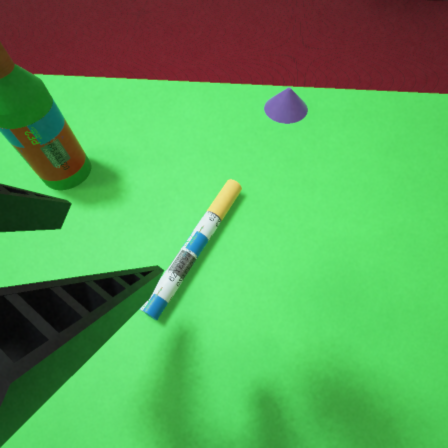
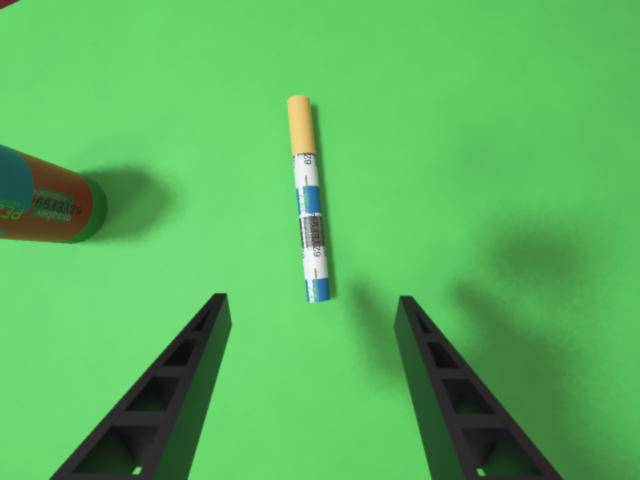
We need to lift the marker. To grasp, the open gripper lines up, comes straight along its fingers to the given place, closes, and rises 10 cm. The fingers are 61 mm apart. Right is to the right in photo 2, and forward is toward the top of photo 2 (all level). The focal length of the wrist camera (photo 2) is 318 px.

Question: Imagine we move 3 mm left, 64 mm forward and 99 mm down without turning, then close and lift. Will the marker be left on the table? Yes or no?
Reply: No
